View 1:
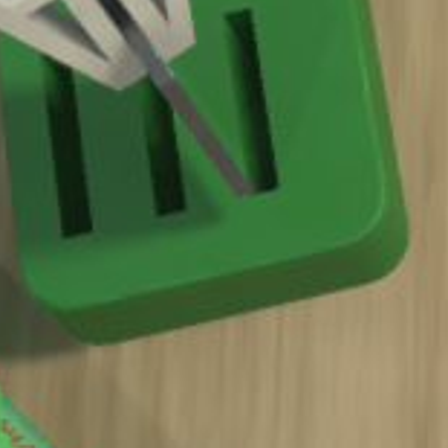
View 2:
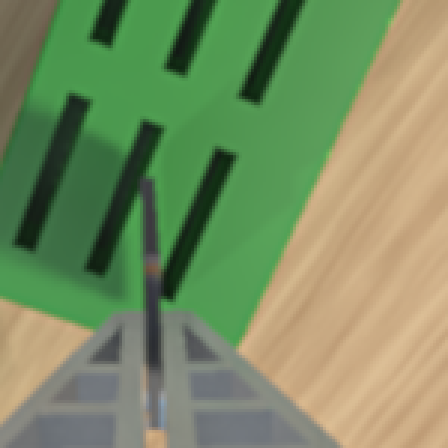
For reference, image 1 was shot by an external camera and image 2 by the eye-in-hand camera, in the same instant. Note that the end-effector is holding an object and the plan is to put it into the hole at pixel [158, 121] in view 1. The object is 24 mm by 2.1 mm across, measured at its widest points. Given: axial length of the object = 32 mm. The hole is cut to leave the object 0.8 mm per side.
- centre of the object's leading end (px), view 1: (196, 123)
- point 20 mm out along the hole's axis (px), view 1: (107, 53)
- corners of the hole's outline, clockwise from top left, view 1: (131, 34), (160, 27), (186, 210), (156, 217)
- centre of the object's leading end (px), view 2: (149, 255)
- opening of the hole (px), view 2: (123, 200)
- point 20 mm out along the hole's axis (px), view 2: (122, 247)
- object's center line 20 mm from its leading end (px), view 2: (152, 307)
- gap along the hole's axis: 6.2 mm
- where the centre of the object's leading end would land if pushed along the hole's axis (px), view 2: (149, 240)
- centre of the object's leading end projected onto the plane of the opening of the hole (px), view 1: (211, 143)
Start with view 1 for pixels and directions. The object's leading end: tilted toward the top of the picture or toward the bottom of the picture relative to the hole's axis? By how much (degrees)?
0.8° down
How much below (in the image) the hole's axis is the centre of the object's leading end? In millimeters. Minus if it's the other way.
2.9
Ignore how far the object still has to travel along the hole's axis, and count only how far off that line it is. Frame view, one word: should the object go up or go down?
up
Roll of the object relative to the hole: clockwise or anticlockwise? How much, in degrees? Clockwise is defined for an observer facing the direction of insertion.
22.7° anticlockwise
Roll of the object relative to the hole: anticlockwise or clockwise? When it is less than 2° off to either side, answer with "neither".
anticlockwise
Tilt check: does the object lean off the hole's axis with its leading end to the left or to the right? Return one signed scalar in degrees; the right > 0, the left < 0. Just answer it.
0.3
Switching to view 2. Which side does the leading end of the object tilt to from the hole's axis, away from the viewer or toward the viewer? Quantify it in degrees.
0.8° away
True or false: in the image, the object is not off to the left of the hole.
True
